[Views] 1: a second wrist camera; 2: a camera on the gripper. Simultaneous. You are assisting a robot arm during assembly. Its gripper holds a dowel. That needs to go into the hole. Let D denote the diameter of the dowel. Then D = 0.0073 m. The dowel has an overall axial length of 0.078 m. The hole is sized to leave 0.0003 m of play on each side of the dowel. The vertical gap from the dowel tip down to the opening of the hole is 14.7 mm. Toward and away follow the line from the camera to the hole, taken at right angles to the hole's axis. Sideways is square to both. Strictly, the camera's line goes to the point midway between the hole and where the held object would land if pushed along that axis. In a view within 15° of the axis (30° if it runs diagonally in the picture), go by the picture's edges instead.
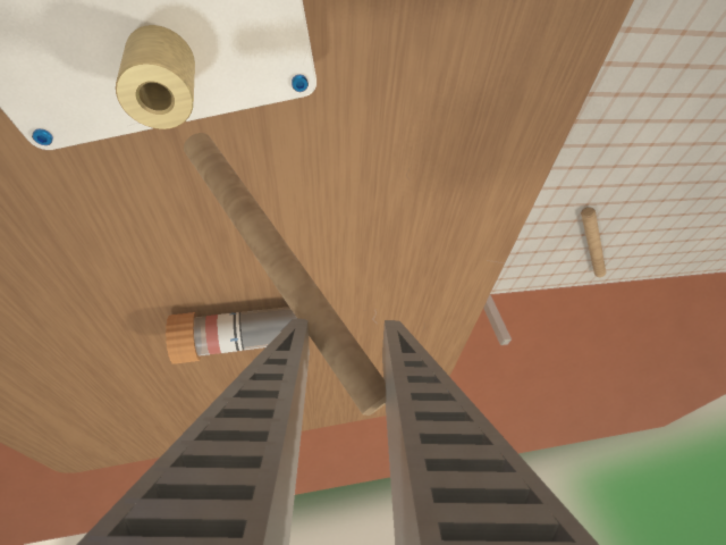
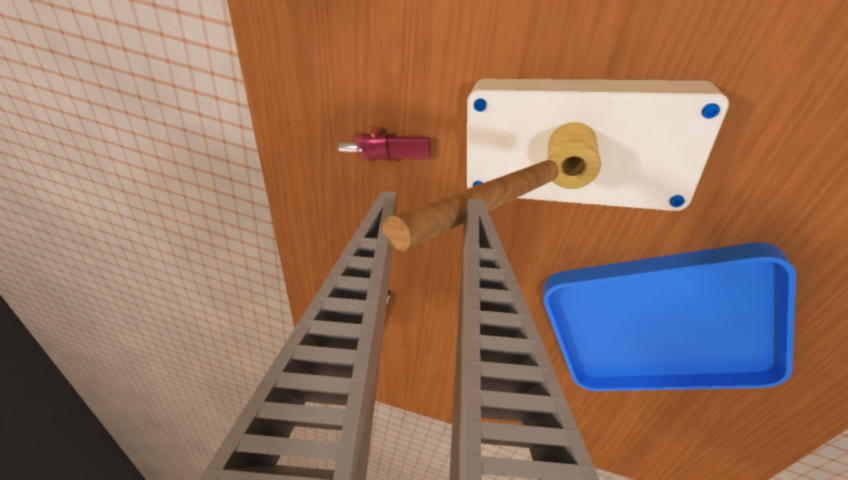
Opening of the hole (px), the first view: (155, 98)
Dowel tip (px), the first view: (196, 142)
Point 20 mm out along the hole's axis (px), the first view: (149, 144)
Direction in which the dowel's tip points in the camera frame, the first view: [-0.57, -0.75, 0.32]
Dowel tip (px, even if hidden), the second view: (549, 170)
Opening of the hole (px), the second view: (573, 167)
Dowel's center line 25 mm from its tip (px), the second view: (515, 184)
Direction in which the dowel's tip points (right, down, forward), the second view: [0.62, -0.29, 0.73]
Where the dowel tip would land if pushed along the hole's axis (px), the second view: (550, 152)
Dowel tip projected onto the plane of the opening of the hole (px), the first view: (197, 110)

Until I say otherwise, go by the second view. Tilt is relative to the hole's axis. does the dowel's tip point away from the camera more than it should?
yes

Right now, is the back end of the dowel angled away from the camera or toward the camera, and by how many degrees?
Toward the camera, 18 degrees

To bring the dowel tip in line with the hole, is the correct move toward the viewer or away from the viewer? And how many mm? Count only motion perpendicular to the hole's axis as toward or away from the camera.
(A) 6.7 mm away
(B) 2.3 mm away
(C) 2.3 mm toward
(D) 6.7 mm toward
A

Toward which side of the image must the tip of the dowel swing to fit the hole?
Left

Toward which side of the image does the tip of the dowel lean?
Right

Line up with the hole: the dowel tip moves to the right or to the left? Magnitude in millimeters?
7.9 mm right

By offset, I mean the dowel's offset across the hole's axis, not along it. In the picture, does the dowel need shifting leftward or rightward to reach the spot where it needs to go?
It needs shifting rightward.
